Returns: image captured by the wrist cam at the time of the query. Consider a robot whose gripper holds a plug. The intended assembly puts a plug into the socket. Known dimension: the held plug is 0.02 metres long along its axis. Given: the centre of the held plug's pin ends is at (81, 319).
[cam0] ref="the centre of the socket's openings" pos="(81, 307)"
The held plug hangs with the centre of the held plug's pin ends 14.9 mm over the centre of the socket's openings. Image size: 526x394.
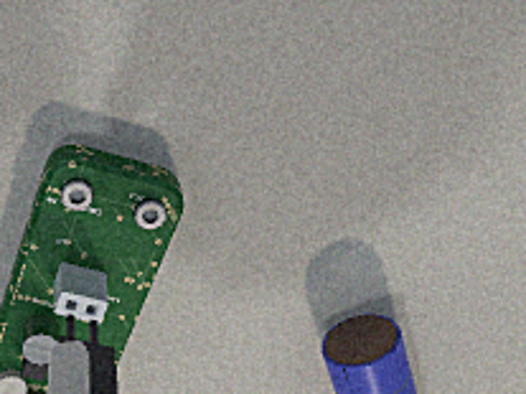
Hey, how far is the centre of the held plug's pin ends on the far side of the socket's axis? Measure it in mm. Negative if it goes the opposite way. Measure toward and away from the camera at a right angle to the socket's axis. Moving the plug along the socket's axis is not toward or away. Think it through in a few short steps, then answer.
Leading end at (81, 319), socket at (81, 307)
Gap along the axis ≈ 14.9 mm
Pushed straight in, it lands at (79, 265)
Its miss has a component of 42.9 px toward the camera
Scale that way ≈ 5.13 px/mm
Offset = 42.9 / 5.13 = 8.4 mm
Final answer: -8.4

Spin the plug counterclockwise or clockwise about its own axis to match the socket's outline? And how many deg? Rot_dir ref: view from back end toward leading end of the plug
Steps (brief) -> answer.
Across its leading end, its midline runs from (66, 316) to (96, 323)
Matched to the socket, that would run from (66, 316) to (96, 323)
So it's rolled about 0°
Final answer: 0 degrees

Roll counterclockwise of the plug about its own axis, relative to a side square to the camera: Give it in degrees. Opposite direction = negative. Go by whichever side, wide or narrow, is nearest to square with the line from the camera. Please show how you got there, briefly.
Across its leading end, its midline runs from (66, 316) to (96, 323)
Square to the camera, that would run from (66, 320) to (96, 319)
So it's rolled about 19° clockwise
Final answer: -19

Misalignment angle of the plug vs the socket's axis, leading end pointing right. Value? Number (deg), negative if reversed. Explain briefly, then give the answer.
Leading end at (81, 319)
10 mm back along its center line: (83, 361)
If it were straight, that would be at (83, 361)
The difference has a component of 0.0 px left
At about 7.15 px/mm, that's 0.0 / 7.15 = 0.0 mm
Its back end leans asin(0.0 / 10) = 0° that way
Final answer: 0

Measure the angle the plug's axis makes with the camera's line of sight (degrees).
36 degrees
